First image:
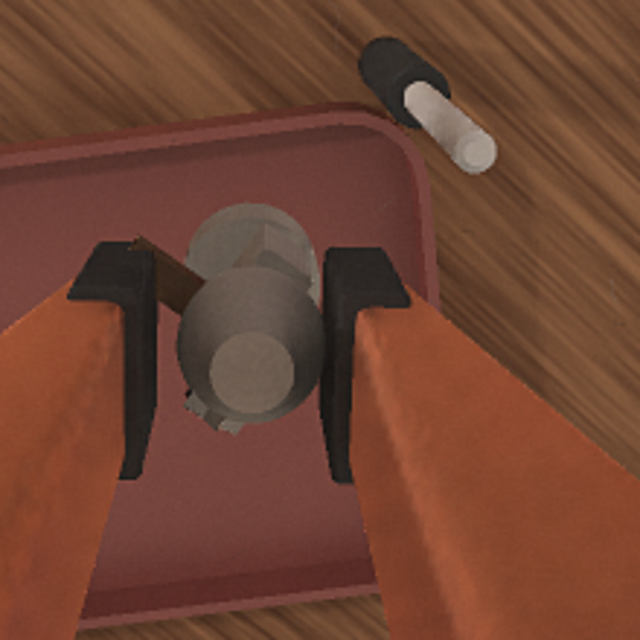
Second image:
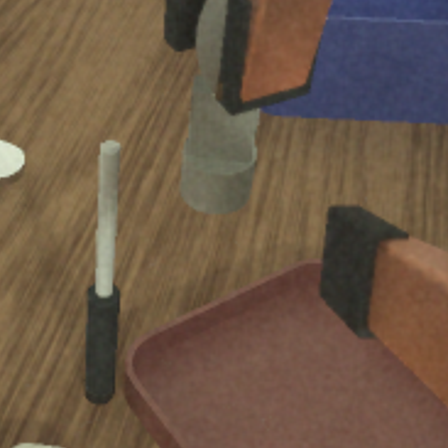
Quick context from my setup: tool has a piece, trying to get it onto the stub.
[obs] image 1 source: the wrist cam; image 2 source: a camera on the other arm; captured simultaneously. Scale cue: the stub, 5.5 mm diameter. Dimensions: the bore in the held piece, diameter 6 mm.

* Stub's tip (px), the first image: (476,153)
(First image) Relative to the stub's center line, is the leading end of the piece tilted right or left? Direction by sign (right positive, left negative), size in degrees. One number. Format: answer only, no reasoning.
0.7
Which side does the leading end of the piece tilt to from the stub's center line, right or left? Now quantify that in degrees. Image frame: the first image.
Right, 0.7 degrees
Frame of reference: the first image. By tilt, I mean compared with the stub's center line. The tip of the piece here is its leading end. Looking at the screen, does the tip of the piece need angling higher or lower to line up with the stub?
Higher
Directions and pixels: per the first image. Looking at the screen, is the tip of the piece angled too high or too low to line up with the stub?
Too low
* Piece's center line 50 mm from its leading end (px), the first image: (251,363)
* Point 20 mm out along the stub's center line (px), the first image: (505,181)
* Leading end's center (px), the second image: (215,190)
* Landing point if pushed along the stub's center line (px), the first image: (250,263)
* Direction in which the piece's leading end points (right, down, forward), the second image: [0.01, 0.65, 0.76]
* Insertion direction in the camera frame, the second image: [-0.03, 0.67, 0.74]
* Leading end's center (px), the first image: (250,267)
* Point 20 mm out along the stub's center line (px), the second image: (113,77)
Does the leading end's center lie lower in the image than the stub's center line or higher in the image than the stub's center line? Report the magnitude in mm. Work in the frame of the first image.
Lower, 15 mm
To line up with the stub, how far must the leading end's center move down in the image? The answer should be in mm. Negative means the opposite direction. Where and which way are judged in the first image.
-15
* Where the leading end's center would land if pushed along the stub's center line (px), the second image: (213,198)
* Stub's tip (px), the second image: (110,143)
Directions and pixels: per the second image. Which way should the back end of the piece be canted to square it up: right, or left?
It should be canted right.
